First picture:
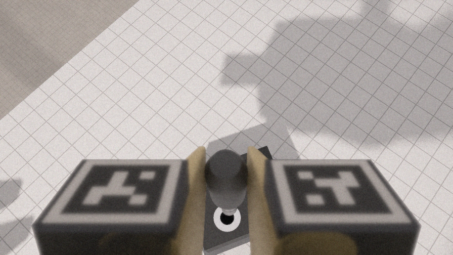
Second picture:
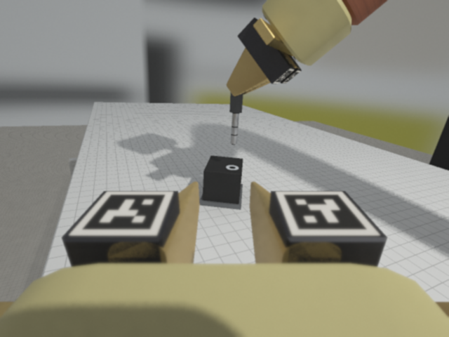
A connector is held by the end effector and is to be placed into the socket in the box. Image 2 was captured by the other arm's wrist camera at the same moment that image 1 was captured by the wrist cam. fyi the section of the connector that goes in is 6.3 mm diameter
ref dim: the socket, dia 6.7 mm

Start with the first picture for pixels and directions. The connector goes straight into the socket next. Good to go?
No. Move the connector 1.0 mm to the left and 1.1 mm toward the bottom of the picture. Then push it straight in.
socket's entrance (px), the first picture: [227, 217]
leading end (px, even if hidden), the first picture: [229, 207]
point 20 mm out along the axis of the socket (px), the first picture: [226, 211]
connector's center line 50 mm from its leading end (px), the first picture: [226, 176]
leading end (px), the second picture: [233, 144]
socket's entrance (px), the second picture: [232, 167]
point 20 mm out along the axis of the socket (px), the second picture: [234, 148]
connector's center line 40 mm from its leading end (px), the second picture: [236, 100]
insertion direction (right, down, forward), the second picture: [-0.07, 0.93, 0.37]
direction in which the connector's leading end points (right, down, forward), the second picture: [-0.04, 0.93, 0.37]
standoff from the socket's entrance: 23.5 mm
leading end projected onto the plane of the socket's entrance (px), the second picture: [231, 167]
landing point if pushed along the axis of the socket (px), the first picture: [229, 215]
